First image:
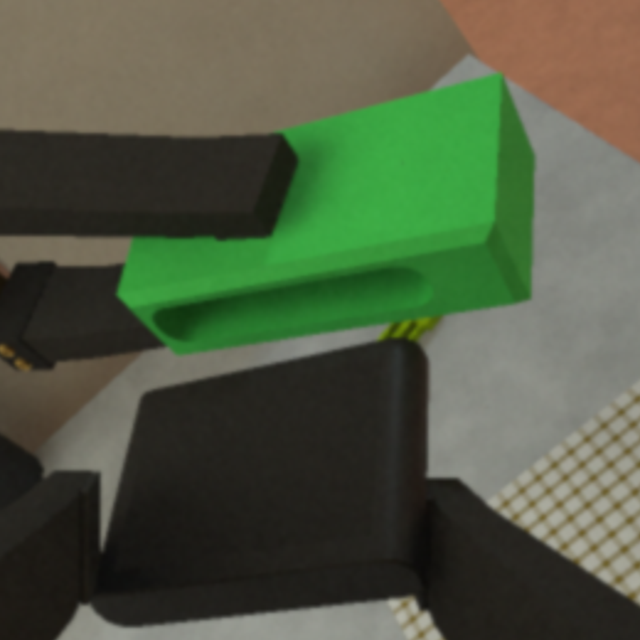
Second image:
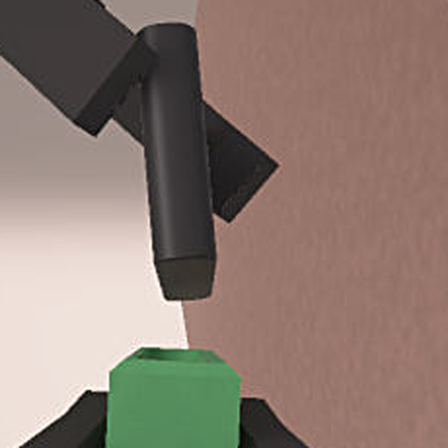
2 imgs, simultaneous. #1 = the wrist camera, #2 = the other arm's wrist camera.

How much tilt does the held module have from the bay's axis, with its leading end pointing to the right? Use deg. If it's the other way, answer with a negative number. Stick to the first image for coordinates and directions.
-1
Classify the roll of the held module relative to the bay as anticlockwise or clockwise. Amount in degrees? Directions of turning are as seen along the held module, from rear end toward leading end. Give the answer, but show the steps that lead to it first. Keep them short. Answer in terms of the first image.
Across its leading end, its midline runs from [148, 409] to [423, 352]
Matched to the bay, that would run from [149, 411] to [422, 350]
So it's rolled about 1° clockwise
Final answer: Clockwise, 1°
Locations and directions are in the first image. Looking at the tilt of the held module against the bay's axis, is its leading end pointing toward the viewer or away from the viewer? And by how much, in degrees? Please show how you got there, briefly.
If it were straight, the held module would be seen about 60° from end-on
It's seen about 51° from end-on
Its rear end leans 60 - 51 = 9° toward the viewer, so its leading end points away from the viewer
Final answer: Away, 9°
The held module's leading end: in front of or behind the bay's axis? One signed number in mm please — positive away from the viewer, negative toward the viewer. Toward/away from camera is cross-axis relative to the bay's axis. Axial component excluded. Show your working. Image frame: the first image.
The first image: leading end at [277, 382], bay at [284, 307]
The second image: leading end at [186, 283], bay at [171, 354]
Let g be the gap along the axis, d the offset away from the first image's camera, and s the offset to the right in the first image
s ≈ 1.3 mm
In the first image it looks 15.4 mm out along the axis: 0.83 g + 0.56 d = 15.4
In the second image it looks 2.8 mm across the axis (right is positive): 0.85 d + 0.53 s = 2.8
Solving: g = 16.9 mm, d = 2.5 mm
Final answer: 2.5
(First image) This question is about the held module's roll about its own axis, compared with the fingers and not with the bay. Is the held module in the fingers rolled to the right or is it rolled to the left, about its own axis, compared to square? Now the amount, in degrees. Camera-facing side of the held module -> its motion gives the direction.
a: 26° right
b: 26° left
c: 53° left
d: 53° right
b
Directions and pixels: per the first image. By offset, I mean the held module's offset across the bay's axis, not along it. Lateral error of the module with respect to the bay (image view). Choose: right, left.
Right
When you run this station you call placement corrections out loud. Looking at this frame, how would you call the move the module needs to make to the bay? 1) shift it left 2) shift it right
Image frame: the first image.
1
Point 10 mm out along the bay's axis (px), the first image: [277, 347]
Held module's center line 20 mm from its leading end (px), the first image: [266, 462]
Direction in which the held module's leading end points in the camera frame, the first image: [0.12, -0.76, 0.64]
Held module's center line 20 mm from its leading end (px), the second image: [179, 200]
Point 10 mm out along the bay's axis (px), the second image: [173, 312]
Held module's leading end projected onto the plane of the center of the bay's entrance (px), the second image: [183, 355]
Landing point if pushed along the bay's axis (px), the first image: [289, 315]
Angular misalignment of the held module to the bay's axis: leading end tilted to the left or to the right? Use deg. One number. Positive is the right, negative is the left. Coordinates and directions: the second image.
7
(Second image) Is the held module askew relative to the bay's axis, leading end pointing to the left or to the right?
Right
